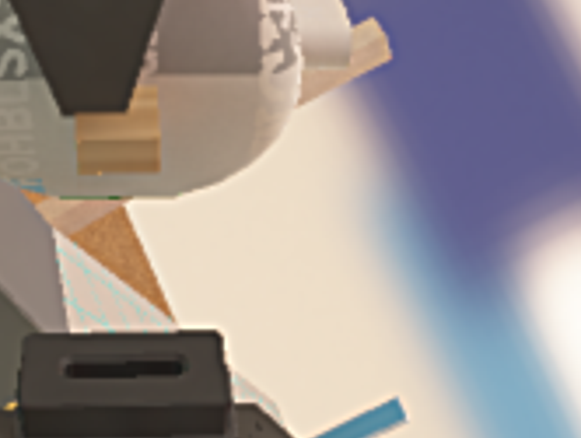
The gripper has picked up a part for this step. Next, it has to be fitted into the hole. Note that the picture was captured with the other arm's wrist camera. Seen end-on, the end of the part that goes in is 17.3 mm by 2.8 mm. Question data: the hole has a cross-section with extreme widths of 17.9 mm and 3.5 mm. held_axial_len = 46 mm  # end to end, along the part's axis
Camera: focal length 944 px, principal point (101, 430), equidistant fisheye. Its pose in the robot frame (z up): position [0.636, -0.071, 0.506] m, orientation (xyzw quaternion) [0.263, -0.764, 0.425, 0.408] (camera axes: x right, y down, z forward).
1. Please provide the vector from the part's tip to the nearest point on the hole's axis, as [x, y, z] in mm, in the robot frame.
[-0.9, 2.9, -0.3]
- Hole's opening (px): (123, 365)
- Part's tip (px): (119, 192)
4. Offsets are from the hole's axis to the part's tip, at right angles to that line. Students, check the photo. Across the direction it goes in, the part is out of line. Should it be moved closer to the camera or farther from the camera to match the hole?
Closer
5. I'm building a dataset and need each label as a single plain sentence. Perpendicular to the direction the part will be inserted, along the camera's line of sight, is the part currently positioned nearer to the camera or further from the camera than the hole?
It is positioned further from the camera.
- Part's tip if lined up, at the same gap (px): (120, 205)
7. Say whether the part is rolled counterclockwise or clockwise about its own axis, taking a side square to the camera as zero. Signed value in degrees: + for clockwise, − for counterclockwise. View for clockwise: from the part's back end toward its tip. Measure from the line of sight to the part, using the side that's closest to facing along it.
0
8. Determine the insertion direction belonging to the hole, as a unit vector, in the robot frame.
[-0.82, -0.29, -0.49]
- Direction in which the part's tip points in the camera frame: [0.03, 0.55, 0.83]
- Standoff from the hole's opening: 0.0282 m
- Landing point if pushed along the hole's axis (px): (123, 351)
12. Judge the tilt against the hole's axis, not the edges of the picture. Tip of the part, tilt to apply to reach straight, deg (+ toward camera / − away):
9°
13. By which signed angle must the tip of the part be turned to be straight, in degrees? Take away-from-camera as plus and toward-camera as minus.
-9°
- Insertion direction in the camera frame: [0.03, 0.68, 0.73]
